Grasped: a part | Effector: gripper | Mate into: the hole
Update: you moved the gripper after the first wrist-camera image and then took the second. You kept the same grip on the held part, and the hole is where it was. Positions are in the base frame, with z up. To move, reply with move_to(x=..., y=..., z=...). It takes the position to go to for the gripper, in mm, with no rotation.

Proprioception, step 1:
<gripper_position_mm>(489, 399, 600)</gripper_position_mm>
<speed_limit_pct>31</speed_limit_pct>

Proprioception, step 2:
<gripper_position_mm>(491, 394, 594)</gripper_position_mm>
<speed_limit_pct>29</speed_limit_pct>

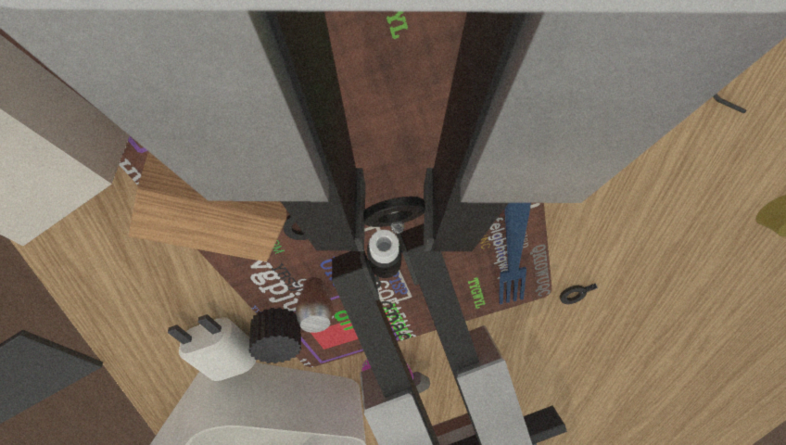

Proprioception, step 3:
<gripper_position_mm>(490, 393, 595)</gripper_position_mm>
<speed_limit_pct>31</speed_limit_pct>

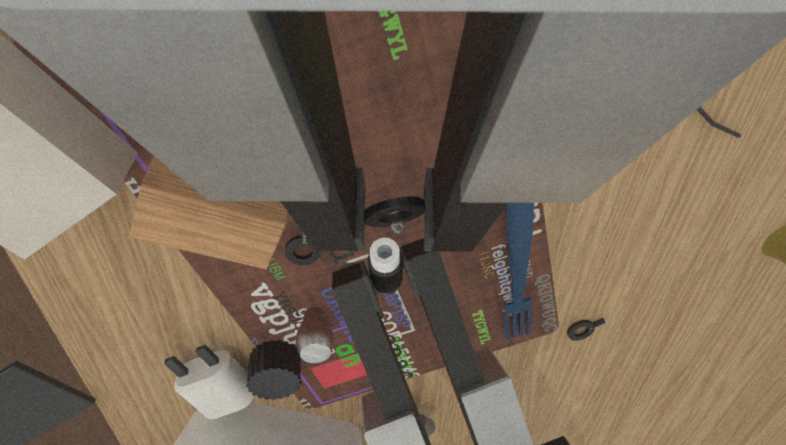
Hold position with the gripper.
move_to(x=490, y=393, z=595)
